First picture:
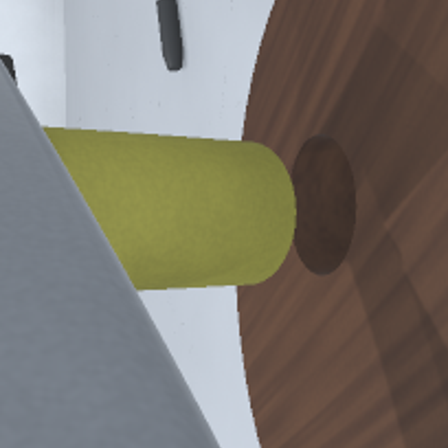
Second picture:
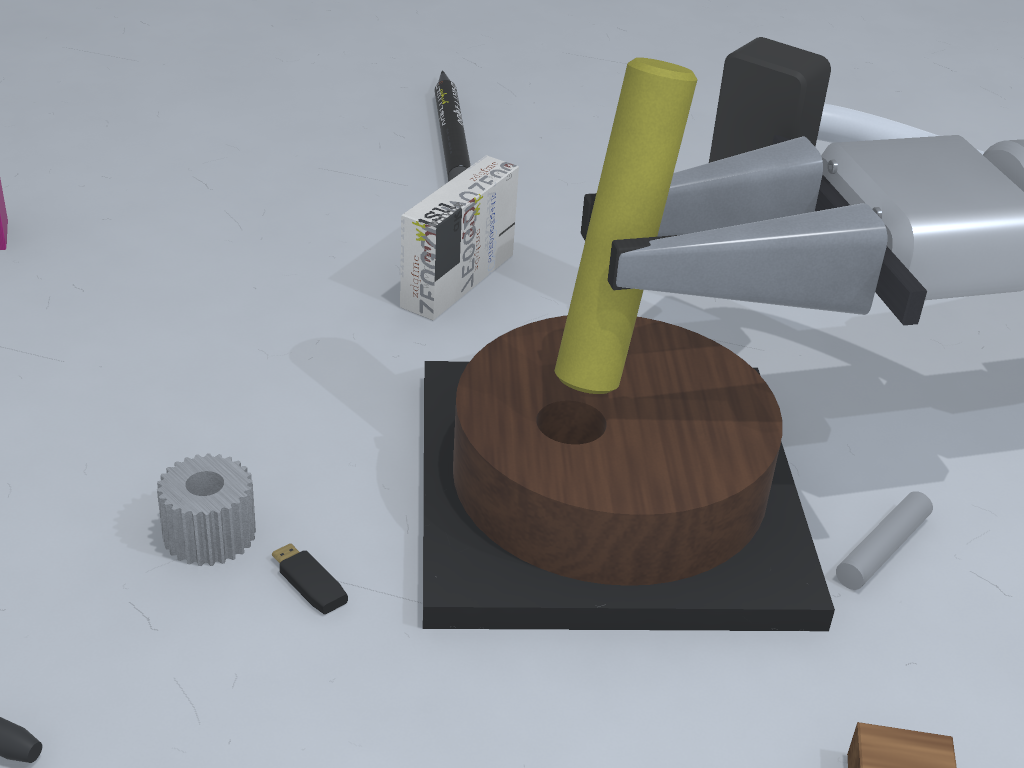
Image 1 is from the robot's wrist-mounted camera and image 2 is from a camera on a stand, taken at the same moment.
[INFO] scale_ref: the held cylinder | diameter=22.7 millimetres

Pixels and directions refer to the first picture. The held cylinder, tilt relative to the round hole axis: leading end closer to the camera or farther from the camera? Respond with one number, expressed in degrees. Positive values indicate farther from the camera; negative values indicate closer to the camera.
+17
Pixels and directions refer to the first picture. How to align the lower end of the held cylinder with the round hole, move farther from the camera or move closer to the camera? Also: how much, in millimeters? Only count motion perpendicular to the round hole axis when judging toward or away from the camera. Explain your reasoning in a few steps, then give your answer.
The first picture: leading end at (255,213), round hole at (319,204)
The second picture: leading end at (585,382), round hole at (571,422)
Let g be the gap along the axis, d the offset away from the first picture's camera, and s the offset downward in the first picture
s ≈ 1.3 mm
In the first picture it looks 10.5 mm out along the axis: 0.87 g + 0.5 d = 10.5
In the second picture it looks 13.9 mm out along the axis: 0.79 g - 0.54 d - 0.3 s = 13.9
Solving: g = 14.8 mm, d = -4.8 mm
=> farther, 4.8 mm
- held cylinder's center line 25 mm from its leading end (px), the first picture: (126,211)
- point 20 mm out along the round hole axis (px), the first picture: (216,206)
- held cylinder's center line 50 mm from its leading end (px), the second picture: (619,244)
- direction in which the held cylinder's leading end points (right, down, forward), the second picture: [-0.21, 0.91, 0.36]
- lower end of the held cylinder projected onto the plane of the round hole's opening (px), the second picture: (581,416)
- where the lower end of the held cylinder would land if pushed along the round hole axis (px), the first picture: (333,212)
